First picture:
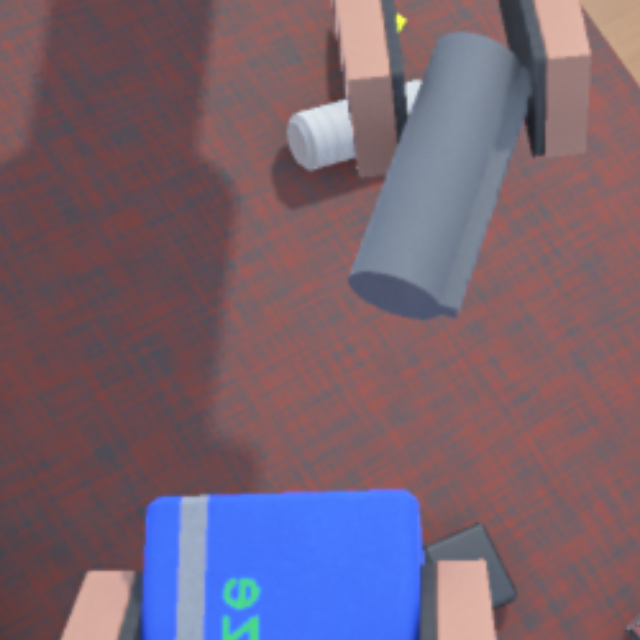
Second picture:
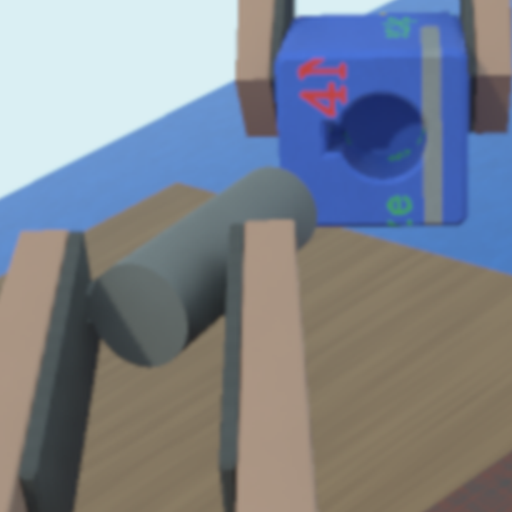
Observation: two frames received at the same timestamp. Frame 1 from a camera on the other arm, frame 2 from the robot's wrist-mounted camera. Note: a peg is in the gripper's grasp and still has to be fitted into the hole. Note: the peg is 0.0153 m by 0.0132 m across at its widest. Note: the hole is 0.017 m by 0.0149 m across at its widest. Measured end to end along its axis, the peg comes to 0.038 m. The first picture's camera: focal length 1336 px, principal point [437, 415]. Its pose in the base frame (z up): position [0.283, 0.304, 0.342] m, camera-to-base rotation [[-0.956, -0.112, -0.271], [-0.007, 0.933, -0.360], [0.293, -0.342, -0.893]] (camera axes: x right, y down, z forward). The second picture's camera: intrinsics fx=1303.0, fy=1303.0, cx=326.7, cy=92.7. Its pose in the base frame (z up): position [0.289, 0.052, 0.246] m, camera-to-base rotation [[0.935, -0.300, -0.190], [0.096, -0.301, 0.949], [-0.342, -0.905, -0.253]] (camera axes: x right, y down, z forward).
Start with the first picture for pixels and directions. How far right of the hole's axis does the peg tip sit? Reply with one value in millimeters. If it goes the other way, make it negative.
14.7

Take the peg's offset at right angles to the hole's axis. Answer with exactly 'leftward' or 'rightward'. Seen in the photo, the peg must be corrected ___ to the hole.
leftward

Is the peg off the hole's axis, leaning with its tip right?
No

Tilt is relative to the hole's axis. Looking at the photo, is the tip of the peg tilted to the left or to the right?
To the left.
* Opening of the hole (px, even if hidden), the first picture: [282, 523]
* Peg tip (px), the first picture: [394, 296]
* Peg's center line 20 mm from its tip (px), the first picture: [439, 169]
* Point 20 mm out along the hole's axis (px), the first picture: [283, 374]
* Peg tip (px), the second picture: [275, 210]
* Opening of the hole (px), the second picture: [382, 138]
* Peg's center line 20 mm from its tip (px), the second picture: [210, 260]
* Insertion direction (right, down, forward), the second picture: [0.06, -0.26, 0.96]
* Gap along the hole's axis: 31.1 mm
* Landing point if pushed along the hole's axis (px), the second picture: [294, 145]
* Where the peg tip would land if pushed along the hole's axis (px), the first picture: [398, 521]
